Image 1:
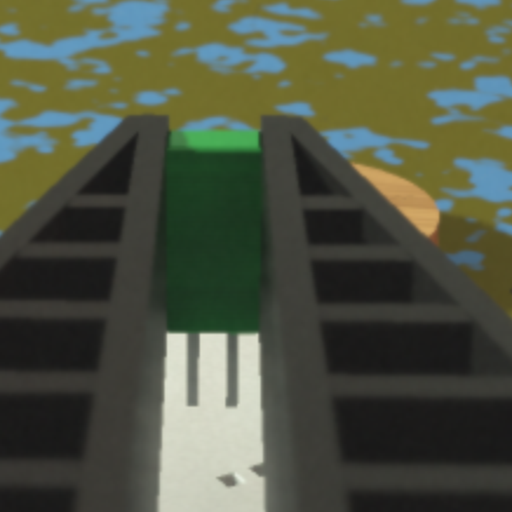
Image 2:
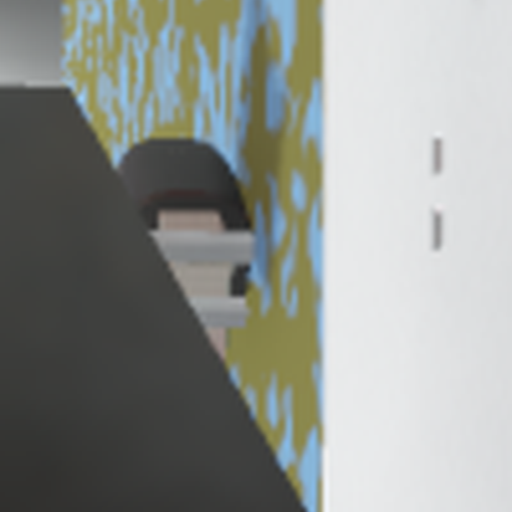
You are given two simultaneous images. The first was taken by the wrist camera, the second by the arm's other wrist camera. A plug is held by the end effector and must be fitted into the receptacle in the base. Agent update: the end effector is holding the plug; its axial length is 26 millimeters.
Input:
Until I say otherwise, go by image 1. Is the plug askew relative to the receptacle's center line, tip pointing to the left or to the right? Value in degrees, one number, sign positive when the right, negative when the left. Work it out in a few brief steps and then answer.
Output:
Tip at (212, 404)
20 mm back along its center line: (214, 198)
If it were straight, that would be at (214, 198)
The difference has a component of 0.0 px to the left
At about 11.69 px/mm, that's 0.0 / 11.69 = 0.0 mm
Its rear end leans asin(0.0 / 20) = 0° that way
So: 0

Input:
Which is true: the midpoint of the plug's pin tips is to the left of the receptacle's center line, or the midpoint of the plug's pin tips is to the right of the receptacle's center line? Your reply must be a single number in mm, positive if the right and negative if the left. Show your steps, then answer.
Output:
Tip at (212, 404), receptacle at (247, 474)
Gap along the axis ≈ 8.9 mm
Pushed straight in, it lands at (211, 489)
Its miss has a component of 35.3 px to the left
Scale that way ≈ 10.8 px/mm
Offset = 35.3 / 10.8 = 3.3 mm
So: -3.3

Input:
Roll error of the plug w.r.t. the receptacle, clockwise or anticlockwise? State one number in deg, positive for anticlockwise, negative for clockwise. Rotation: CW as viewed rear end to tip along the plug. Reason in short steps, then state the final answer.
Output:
Across its tip, its midline runs from (187, 403) to (237, 404)
Matched to the receptacle, that would run from (190, 410) to (233, 397)
So it's rolled about 32° clockwise
So: -32

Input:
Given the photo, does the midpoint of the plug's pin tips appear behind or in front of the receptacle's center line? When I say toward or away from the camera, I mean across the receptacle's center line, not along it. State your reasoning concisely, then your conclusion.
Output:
Image 1: tip at (212, 404), receptacle at (247, 474)
Image 2: tip at (248, 280), receptacle at (437, 190)
Let g be the gap along the axis, d the offset away from image 1's camera, and s the offset to the right in image 1
s ≈ -3.3 mm
In image 1 it looks 6.2 mm out along the axis: 0.85 g + 0.52 d + 0.01 s = 6.2
In image 2 it looks 4.2 mm across the axis (down is positive): -0.48 d - 0.88 s = 4.2
Solving: g = 9.0 mm, d = -2.7 mm
So: In front
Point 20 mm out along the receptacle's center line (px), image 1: (250, 280)
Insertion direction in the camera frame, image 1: [0.00, 0.92, 0.39]
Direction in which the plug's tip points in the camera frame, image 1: [0.00, 0.92, 0.39]
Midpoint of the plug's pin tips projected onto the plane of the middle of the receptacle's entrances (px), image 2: (440, 280)
